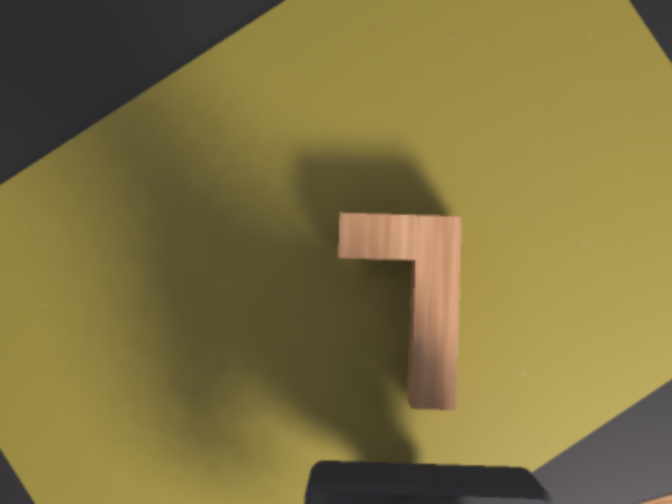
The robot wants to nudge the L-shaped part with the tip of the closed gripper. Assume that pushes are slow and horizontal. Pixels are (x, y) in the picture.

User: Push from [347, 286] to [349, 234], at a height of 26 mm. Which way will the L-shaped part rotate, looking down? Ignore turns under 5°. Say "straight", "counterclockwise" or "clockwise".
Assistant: clockwise

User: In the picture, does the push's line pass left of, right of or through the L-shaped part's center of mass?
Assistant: Left of it

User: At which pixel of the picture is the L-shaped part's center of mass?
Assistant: [417, 289]
